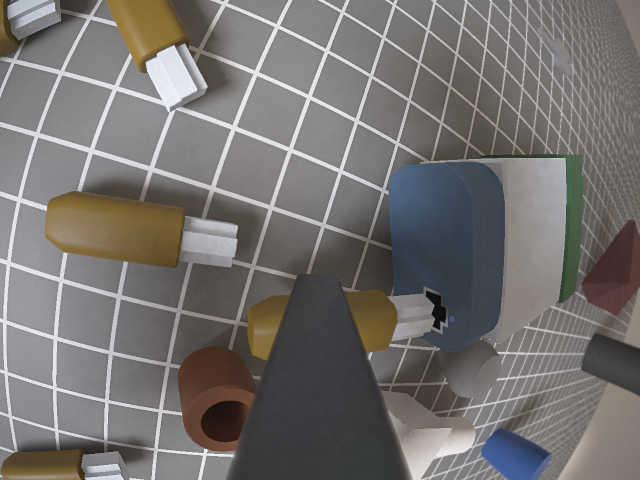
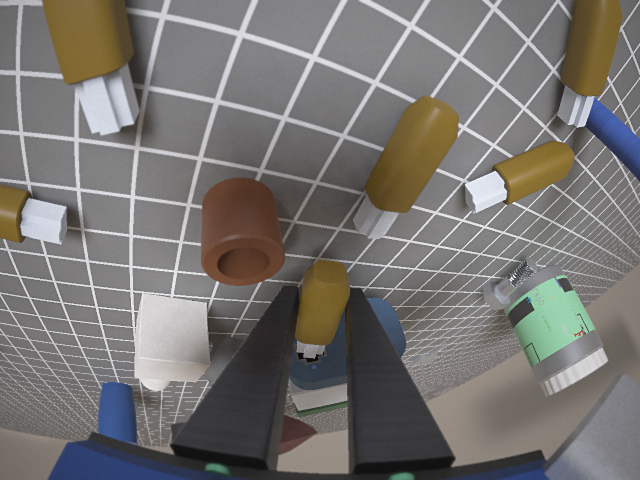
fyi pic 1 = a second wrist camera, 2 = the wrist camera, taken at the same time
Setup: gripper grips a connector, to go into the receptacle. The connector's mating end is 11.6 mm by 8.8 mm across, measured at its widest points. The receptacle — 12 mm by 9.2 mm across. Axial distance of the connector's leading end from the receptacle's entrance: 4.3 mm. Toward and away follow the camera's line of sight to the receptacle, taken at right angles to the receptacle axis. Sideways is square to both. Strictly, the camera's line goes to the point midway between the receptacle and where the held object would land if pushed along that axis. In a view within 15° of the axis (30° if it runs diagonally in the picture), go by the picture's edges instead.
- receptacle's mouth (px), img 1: (433, 310)
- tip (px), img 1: (423, 314)
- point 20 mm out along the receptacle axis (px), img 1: (383, 331)
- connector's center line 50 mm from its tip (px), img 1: (261, 330)
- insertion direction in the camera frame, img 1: [0.89, -0.20, 0.41]
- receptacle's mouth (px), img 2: (310, 350)
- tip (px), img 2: (309, 347)
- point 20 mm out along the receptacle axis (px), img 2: (308, 334)
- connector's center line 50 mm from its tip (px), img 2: (328, 276)
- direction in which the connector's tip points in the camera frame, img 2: [-0.15, 0.70, 0.69]
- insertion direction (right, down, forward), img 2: [0.01, 0.61, 0.79]
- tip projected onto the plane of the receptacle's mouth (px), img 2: (310, 350)
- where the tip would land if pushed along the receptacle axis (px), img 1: (433, 310)
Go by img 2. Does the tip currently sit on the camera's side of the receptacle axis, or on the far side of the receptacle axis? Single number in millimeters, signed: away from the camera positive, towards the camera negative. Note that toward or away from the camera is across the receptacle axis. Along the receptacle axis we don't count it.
0.0
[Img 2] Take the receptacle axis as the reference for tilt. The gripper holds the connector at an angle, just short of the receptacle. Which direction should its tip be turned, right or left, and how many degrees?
Right, 10 degrees
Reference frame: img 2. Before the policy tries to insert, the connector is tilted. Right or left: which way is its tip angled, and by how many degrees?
Left, 10 degrees
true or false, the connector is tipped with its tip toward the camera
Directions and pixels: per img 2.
true
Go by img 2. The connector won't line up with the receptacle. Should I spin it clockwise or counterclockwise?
Spin it 14° counterclockwise.
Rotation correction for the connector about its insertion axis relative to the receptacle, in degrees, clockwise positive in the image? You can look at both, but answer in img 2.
-14
